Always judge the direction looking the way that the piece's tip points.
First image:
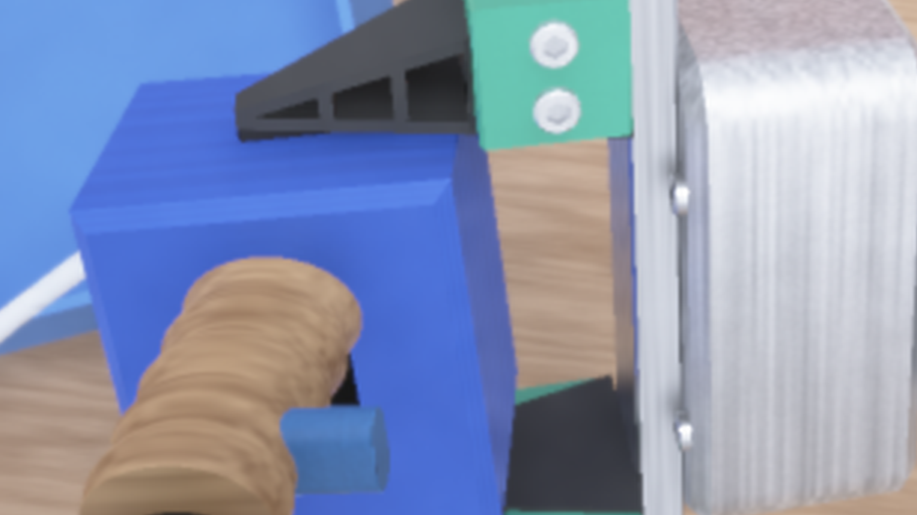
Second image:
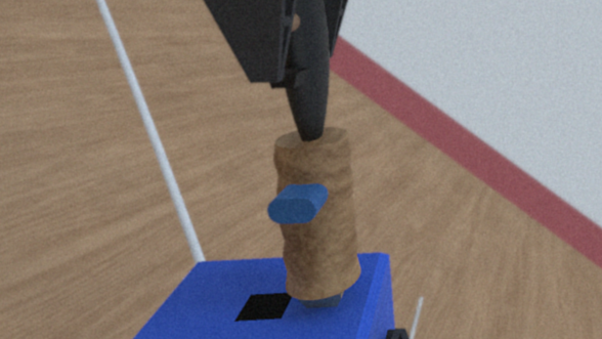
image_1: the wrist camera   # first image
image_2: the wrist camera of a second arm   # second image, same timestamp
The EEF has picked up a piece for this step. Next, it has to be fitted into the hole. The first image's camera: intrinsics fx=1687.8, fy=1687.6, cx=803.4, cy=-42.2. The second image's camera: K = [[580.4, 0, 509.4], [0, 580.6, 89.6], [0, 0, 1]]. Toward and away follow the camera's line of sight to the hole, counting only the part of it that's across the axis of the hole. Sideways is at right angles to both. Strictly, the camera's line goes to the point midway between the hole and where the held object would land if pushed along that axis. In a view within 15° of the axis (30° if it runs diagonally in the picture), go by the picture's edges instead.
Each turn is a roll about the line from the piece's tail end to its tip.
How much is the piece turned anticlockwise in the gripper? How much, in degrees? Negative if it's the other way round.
0
